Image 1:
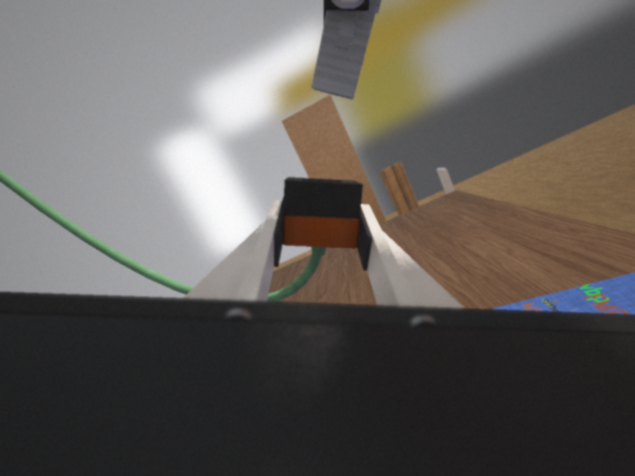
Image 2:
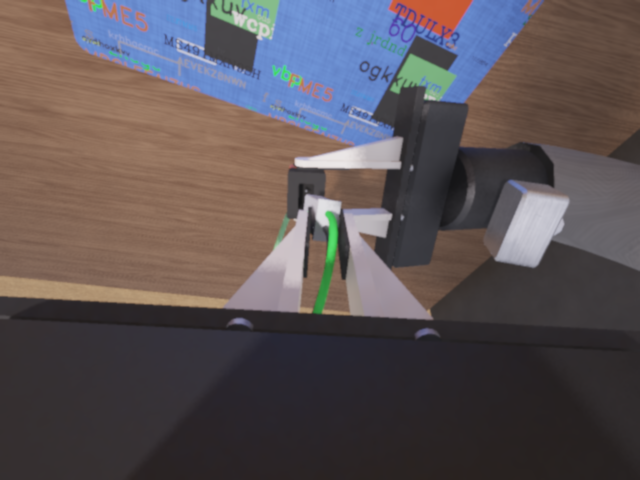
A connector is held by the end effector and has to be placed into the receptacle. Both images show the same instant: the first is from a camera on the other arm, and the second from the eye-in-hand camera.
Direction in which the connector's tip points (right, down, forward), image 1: [-0.23, 0.89, 0.39]
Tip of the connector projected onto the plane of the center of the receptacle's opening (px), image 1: (327, 180)
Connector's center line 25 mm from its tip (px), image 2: (324, 219)
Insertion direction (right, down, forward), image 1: [-0.05, 0.97, 0.25]
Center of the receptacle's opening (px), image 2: (305, 196)
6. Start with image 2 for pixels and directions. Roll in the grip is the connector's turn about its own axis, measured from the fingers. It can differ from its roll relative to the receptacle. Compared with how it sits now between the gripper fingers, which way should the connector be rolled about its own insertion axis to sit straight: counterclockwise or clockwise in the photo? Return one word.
counterclockwise
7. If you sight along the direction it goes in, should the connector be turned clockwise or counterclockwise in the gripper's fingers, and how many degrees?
Counterclockwise, 5.0 degrees
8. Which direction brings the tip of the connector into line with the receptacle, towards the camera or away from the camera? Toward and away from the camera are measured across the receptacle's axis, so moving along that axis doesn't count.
Away
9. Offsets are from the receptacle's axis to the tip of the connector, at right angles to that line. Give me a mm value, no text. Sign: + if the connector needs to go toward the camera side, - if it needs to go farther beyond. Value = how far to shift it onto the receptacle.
-1.3
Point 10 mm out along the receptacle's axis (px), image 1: (324, 153)
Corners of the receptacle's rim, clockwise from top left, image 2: (298, 183), (314, 184), (312, 209), (297, 209)
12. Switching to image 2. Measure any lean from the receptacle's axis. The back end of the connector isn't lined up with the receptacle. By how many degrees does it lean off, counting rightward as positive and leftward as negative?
+10.5°
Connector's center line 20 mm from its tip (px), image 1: (348, 27)
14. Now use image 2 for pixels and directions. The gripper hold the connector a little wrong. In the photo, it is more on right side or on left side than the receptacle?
Right side
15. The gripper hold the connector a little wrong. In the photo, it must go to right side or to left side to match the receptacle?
Left side
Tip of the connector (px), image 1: (332, 94)
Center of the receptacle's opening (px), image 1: (322, 180)
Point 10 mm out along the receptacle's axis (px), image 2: (306, 201)
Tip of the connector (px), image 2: (312, 210)
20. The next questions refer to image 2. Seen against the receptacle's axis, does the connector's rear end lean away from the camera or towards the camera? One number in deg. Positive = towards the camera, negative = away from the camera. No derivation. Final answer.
9.0
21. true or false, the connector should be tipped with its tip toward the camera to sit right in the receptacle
true
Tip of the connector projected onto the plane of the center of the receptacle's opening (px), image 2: (310, 194)
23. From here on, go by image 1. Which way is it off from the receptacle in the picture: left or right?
Right
